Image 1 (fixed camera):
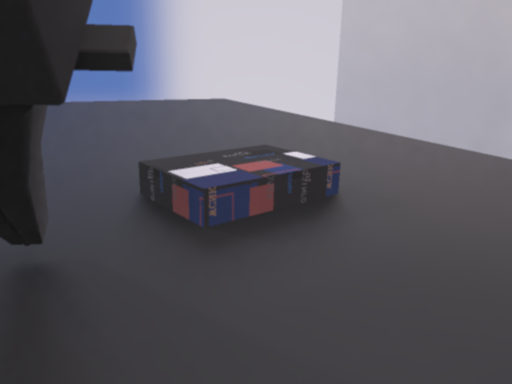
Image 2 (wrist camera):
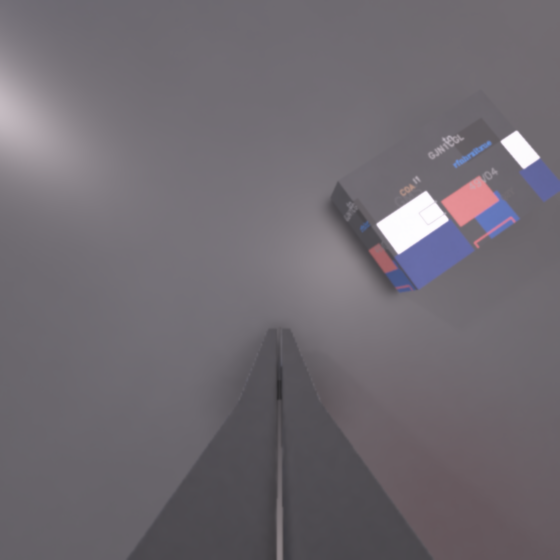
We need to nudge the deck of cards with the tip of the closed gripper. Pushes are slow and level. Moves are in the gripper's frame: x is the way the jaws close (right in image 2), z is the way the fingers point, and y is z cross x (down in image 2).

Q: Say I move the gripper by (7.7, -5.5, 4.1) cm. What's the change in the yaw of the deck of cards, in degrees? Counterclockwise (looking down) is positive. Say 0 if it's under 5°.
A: 0

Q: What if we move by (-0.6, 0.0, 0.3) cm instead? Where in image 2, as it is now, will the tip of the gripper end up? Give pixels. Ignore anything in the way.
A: (268, 331)
